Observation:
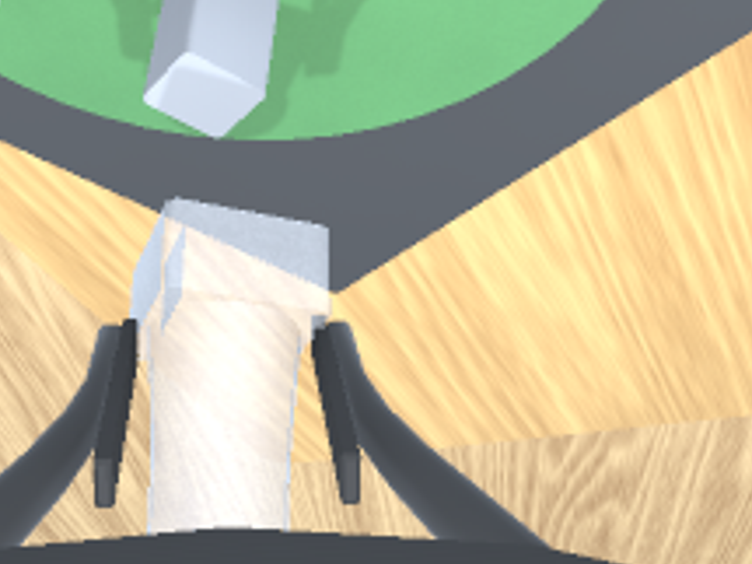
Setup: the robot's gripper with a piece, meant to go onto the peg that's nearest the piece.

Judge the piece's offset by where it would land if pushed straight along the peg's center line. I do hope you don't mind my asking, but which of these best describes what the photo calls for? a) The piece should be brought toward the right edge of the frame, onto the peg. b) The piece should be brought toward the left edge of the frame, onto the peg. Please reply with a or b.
b
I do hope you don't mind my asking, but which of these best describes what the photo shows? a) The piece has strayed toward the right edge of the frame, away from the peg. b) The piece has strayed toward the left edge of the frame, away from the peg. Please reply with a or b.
a
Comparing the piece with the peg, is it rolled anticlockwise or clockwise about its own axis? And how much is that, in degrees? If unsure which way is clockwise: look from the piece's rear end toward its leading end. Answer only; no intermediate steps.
15° anticlockwise
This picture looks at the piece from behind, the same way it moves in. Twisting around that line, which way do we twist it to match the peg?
Clockwise.
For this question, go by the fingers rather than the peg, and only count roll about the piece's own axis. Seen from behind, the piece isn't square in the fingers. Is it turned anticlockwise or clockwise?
clockwise
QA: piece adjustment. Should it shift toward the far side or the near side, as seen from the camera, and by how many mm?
Near side, 3 mm
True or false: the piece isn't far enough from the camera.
False
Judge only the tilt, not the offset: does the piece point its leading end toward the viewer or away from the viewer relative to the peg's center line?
Toward
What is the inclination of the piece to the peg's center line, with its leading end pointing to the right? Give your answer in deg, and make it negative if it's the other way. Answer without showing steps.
-6
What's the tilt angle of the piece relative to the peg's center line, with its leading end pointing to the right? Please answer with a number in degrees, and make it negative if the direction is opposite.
-6
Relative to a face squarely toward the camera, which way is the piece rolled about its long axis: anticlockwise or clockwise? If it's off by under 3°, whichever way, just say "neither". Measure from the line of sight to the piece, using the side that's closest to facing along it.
Clockwise
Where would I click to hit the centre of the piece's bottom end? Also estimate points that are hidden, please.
[227, 251]
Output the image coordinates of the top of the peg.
[203, 97]
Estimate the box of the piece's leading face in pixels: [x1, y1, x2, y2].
[130, 195, 332, 300]
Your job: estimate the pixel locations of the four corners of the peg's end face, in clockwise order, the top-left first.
[186, 50], [269, 93], [218, 140], [139, 100]
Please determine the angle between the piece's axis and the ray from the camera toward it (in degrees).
60
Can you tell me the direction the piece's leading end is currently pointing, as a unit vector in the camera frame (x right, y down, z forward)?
[0.03, -0.89, 0.46]
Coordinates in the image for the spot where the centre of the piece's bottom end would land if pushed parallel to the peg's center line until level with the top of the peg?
[247, 119]
